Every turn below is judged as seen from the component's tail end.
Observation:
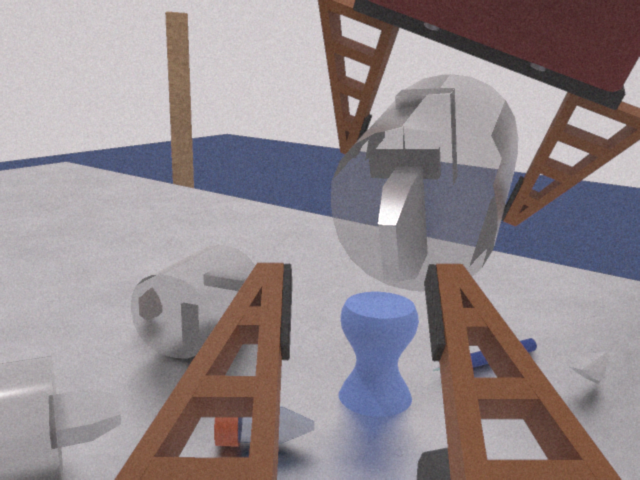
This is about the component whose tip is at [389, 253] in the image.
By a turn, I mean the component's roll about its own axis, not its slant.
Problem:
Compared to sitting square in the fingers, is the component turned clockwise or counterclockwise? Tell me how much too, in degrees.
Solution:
clockwise, 24 deg

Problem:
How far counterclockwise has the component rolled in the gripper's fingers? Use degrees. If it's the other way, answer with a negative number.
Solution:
-24
